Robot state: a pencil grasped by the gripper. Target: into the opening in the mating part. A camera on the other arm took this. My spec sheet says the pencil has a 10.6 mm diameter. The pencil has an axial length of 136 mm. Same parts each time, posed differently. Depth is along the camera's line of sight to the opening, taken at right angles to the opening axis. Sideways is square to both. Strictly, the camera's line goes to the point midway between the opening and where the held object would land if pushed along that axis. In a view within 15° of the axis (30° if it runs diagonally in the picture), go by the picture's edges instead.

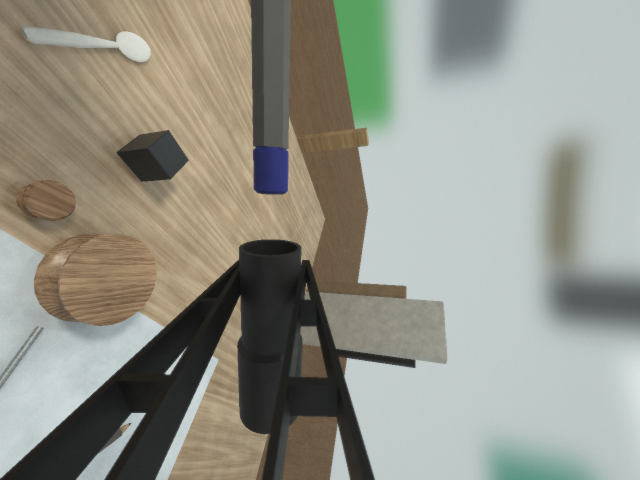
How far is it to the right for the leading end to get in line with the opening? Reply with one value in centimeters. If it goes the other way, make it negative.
0.00
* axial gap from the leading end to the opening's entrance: 1.77 cm

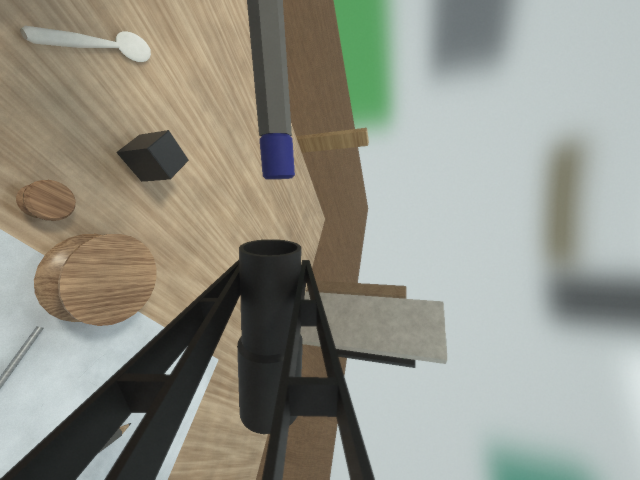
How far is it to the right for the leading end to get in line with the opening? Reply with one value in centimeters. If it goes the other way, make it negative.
-0.26
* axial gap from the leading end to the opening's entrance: 2.19 cm

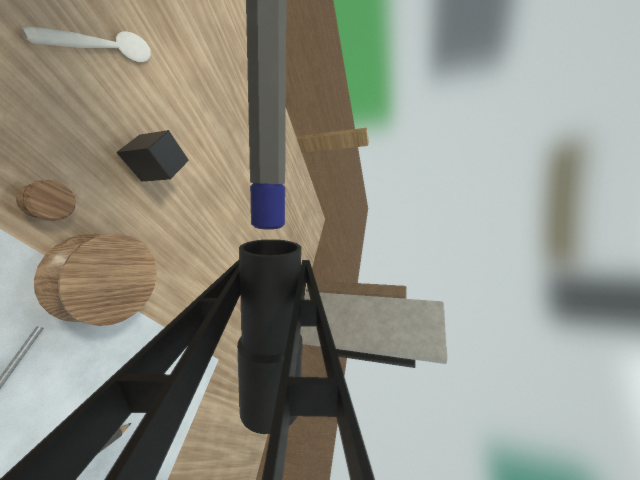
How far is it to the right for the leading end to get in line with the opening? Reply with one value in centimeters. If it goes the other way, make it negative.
0.09
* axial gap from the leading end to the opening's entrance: 0.72 cm

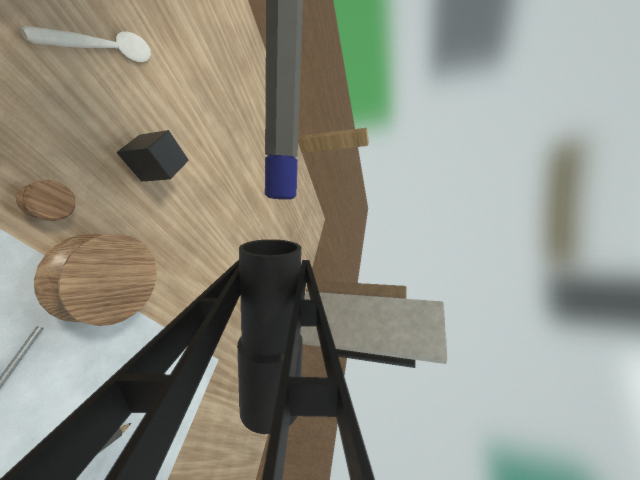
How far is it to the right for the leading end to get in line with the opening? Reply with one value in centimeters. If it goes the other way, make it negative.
-0.31
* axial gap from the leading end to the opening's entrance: 1.57 cm

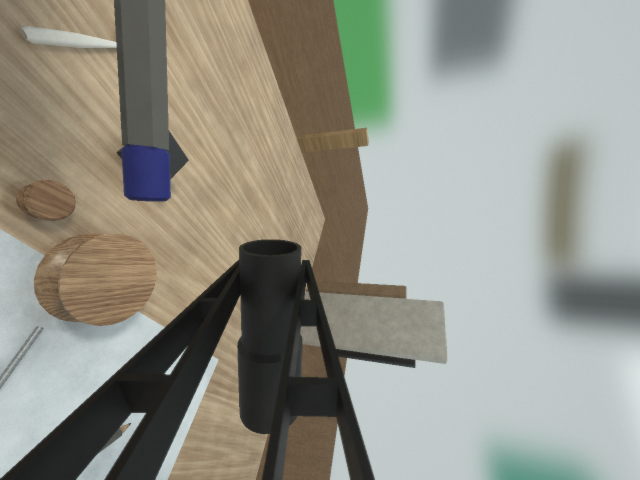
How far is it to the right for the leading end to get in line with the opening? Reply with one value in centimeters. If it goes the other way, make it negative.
3.32
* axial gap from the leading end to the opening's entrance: 1.53 cm

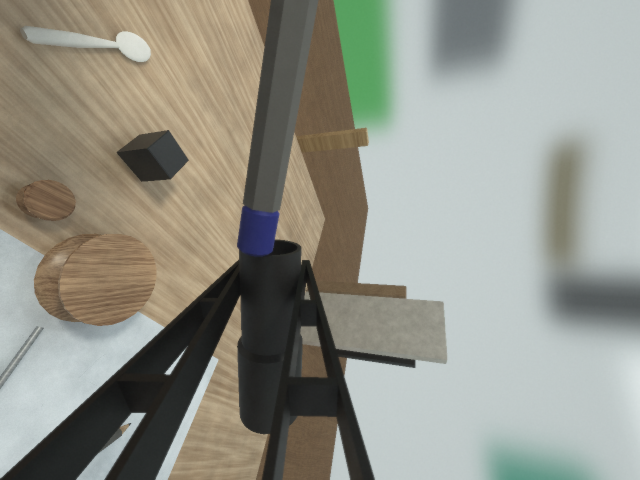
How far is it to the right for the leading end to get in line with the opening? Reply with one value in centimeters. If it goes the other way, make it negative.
0.50
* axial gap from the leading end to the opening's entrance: 0.09 cm

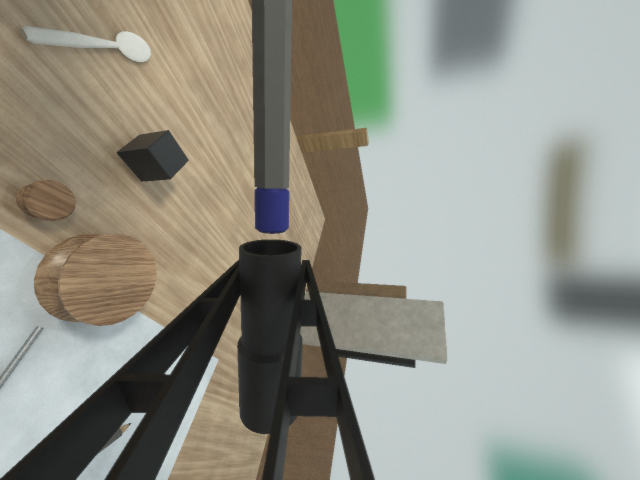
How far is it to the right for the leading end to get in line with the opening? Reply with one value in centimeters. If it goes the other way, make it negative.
-0.03
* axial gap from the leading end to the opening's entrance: 0.60 cm

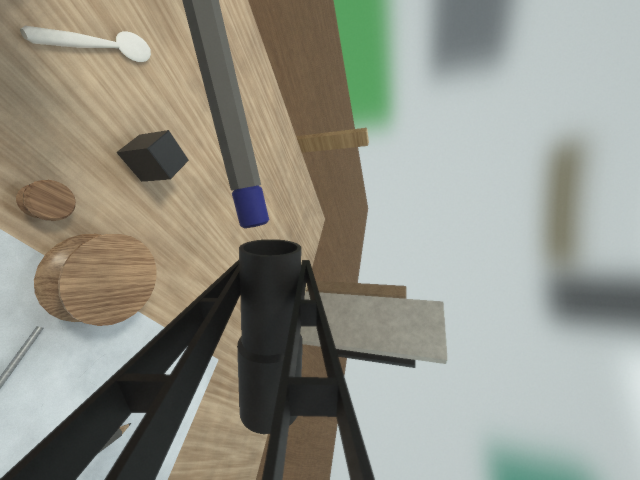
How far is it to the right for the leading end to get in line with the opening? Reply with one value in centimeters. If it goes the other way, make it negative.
0.52
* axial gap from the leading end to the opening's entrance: 0.49 cm
